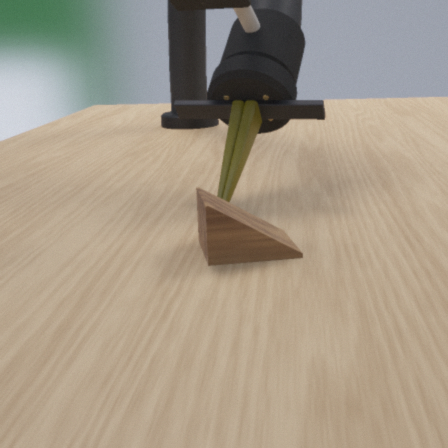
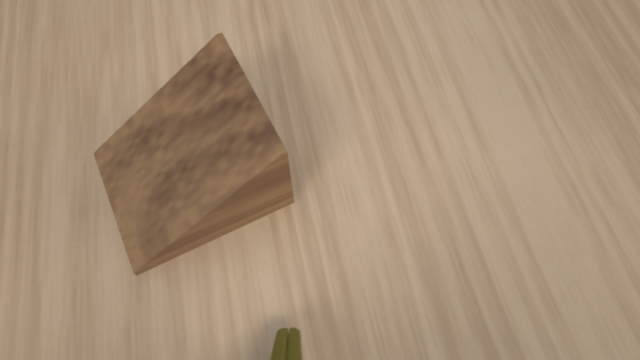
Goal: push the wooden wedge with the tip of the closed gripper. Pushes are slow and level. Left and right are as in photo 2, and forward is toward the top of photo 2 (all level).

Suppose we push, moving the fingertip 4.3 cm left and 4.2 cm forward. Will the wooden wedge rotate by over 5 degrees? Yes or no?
Yes

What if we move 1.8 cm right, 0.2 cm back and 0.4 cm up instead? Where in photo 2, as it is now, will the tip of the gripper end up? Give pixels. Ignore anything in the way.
(347, 339)

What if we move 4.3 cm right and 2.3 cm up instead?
(445, 322)

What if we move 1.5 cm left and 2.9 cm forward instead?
(248, 244)

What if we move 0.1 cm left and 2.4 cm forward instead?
(287, 258)
